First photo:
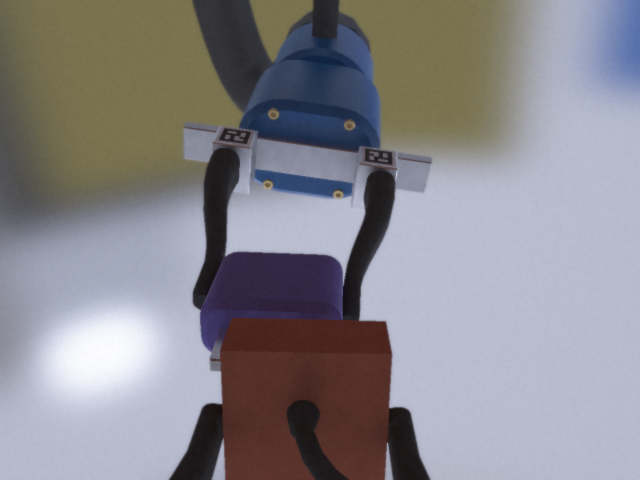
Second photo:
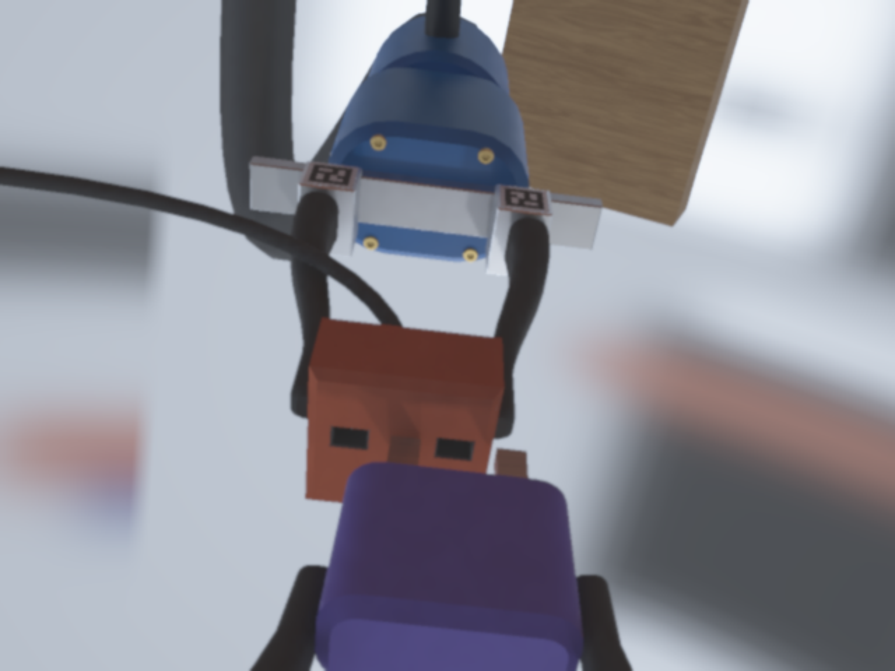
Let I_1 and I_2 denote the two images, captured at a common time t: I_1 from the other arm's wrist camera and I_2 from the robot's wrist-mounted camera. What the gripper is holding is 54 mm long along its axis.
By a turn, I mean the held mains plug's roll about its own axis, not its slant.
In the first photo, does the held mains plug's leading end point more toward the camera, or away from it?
toward
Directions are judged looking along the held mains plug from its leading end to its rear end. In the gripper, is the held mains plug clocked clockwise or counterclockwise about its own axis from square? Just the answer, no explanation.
counterclockwise
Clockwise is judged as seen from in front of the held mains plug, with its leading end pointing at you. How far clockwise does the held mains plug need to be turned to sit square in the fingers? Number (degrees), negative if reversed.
+6.4
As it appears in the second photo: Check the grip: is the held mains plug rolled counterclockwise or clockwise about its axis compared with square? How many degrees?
clockwise, 6.4°
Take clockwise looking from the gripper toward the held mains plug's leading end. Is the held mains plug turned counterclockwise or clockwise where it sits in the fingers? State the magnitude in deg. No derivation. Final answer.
clockwise, 6.4°
